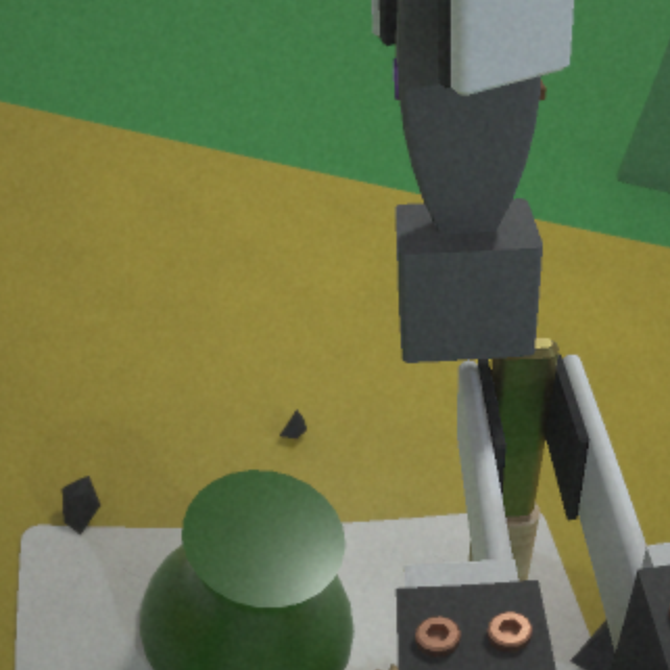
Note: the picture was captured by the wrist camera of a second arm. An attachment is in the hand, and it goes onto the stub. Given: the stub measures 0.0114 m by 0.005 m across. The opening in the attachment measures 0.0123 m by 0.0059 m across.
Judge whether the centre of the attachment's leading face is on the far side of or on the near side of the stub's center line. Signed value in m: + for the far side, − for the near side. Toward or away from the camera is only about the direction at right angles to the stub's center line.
0.0004

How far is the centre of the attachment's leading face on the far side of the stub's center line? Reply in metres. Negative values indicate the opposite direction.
0.0004

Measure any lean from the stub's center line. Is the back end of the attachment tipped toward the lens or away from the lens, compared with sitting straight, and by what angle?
Away from the lens, 4°

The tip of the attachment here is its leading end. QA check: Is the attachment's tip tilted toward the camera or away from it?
The tip is tilted 4° toward the camera.

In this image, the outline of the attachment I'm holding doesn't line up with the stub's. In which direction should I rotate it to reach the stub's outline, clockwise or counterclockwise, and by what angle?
Clockwise, 2°.

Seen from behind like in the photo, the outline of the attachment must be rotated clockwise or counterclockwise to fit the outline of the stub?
clockwise

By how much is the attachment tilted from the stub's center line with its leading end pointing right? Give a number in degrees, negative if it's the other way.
1

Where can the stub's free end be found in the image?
[526, 343]

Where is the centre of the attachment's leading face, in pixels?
[464, 332]

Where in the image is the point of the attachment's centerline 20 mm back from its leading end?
[466, 230]

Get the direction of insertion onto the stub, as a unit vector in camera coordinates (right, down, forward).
[0.04, 0.86, 0.51]

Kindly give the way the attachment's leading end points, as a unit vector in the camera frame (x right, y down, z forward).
[0.04, 0.90, 0.44]

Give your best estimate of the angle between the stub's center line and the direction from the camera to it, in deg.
47°

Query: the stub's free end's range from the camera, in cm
14.2 cm

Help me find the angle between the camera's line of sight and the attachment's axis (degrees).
52°

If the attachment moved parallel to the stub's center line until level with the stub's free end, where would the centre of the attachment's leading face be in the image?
[464, 338]

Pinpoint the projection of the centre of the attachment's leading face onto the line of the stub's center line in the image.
[527, 337]
